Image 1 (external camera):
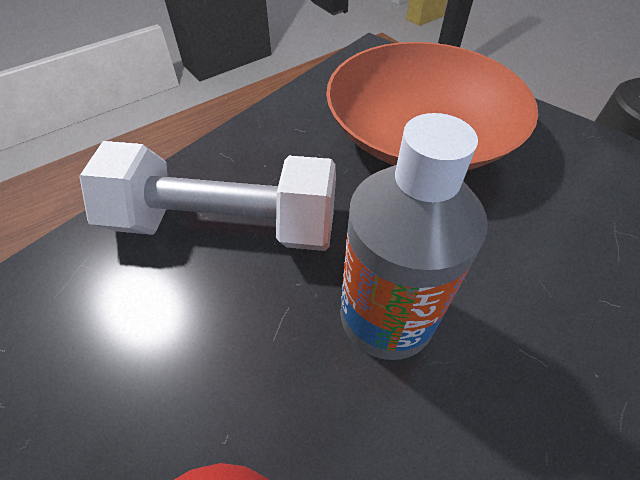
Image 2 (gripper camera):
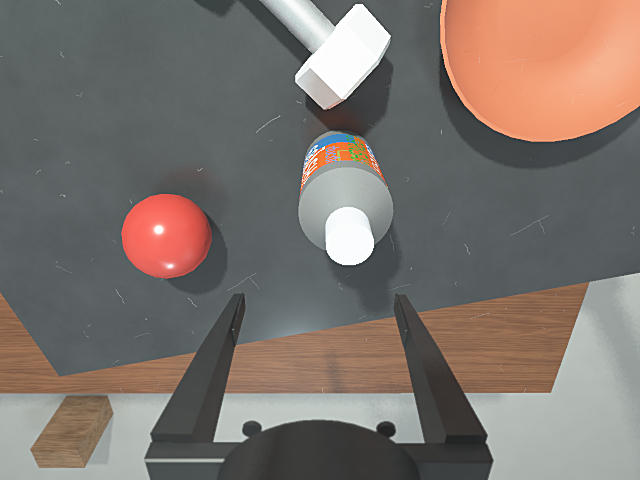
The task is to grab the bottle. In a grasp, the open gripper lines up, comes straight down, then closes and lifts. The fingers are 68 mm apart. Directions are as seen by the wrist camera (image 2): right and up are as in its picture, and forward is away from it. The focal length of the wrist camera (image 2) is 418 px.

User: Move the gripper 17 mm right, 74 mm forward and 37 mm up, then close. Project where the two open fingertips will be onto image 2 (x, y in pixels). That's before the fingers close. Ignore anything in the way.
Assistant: [293, 225] and [400, 225]

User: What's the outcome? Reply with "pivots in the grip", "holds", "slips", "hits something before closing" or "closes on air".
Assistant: holds
